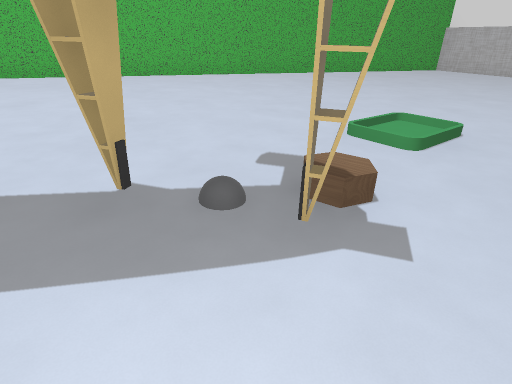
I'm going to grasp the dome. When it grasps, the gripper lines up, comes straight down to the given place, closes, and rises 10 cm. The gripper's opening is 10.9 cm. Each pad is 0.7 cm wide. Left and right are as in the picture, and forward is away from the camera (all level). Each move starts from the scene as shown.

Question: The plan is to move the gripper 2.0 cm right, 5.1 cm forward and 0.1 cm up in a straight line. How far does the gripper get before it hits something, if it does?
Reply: About 3.7 cm

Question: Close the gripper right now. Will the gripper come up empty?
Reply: Yes
